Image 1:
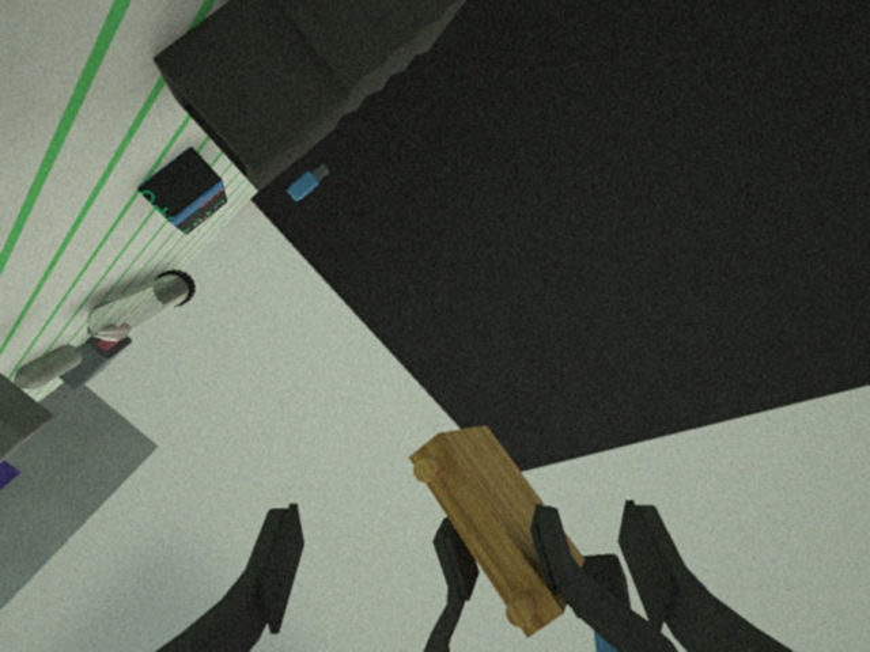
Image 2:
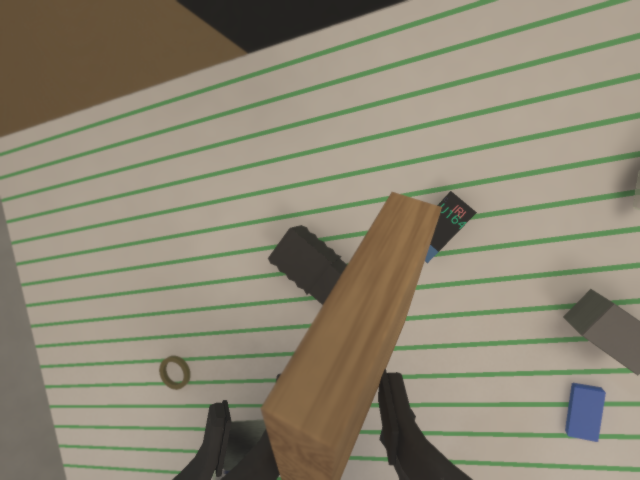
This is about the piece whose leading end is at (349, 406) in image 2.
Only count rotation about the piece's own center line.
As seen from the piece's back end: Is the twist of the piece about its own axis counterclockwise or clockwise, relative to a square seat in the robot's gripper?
Clockwise

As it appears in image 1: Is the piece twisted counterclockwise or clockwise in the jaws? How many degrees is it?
27° counterclockwise

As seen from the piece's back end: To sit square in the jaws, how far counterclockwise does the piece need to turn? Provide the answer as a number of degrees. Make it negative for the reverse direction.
+27

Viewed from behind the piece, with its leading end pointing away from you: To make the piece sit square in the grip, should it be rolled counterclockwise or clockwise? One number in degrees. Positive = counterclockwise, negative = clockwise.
+27
